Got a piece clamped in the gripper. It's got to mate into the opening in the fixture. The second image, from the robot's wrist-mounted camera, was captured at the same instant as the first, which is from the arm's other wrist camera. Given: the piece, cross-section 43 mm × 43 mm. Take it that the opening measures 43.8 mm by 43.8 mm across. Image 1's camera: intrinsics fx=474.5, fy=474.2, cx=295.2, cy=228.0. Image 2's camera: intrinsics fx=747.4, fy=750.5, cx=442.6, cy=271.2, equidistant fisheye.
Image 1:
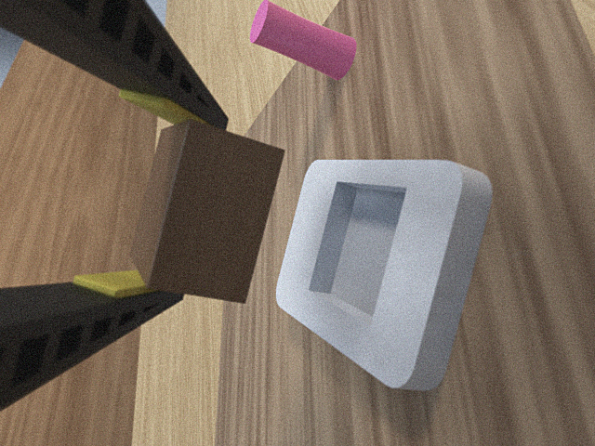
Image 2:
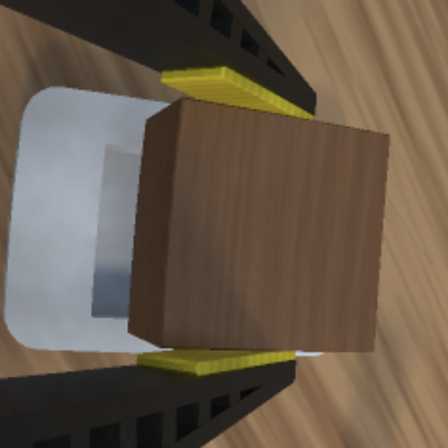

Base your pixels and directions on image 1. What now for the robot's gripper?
It's lined up and straight, so push it straight in.
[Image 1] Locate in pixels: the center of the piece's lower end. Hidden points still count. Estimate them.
[241, 218]
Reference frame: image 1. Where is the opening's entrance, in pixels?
[351, 245]
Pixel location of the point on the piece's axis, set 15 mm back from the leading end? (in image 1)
[194, 207]
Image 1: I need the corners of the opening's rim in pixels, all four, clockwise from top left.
[336, 181], [407, 187], [370, 325], [308, 290]
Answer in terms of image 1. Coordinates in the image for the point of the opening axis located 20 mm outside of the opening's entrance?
[301, 233]
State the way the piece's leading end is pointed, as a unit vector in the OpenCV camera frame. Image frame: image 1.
[0.87, 0.22, 0.43]
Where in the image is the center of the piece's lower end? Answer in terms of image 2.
[231, 234]
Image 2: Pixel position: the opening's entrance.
[177, 237]
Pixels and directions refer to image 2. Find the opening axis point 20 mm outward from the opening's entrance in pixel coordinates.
[200, 236]
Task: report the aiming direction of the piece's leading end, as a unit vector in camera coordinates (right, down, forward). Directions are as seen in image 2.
[-0.60, -0.03, 0.80]
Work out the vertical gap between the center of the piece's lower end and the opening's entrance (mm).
41.7
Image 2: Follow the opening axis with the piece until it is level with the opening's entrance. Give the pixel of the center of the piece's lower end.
[177, 237]
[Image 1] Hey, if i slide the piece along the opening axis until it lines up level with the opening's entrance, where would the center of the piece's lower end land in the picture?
[351, 245]
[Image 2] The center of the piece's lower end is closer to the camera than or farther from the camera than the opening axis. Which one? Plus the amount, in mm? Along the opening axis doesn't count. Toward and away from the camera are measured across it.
0.0 mm
